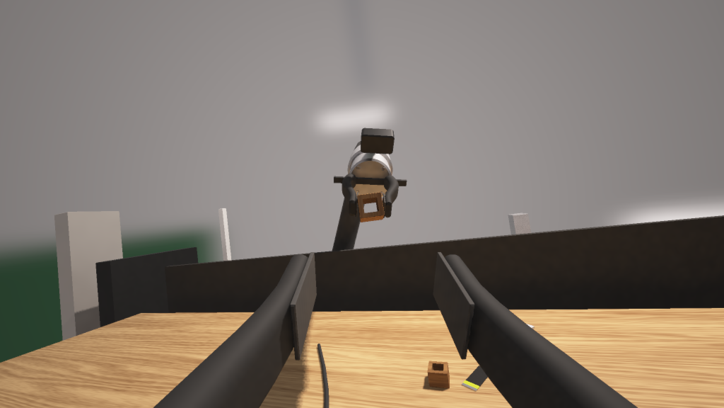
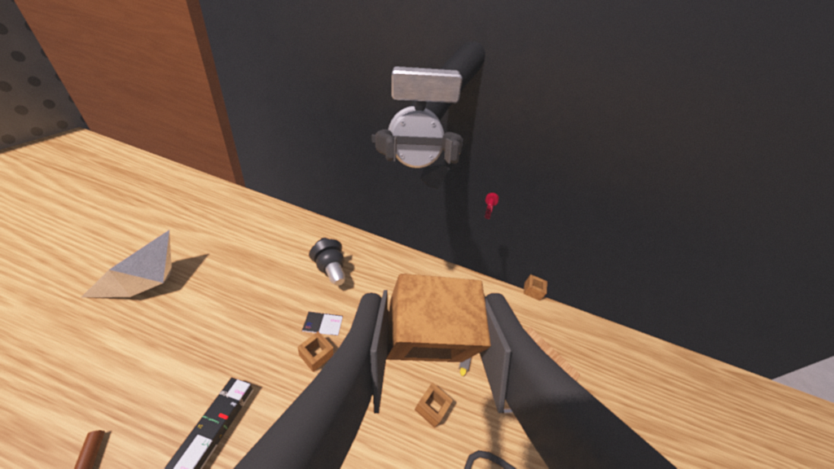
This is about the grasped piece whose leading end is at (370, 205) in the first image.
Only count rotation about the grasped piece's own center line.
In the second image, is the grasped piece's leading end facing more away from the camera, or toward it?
Away
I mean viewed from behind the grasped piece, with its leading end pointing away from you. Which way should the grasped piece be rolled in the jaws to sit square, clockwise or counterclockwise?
Counterclockwise
